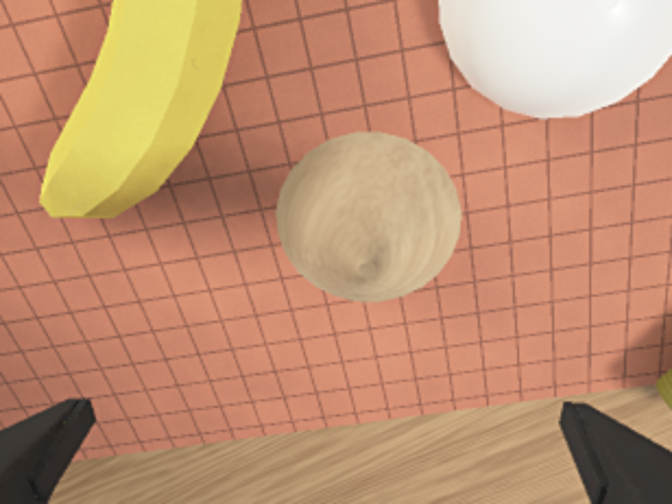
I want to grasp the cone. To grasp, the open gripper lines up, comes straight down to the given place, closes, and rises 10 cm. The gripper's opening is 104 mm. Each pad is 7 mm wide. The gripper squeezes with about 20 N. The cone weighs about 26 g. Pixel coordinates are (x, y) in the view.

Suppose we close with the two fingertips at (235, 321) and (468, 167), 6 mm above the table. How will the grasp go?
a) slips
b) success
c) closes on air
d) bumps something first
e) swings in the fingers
a
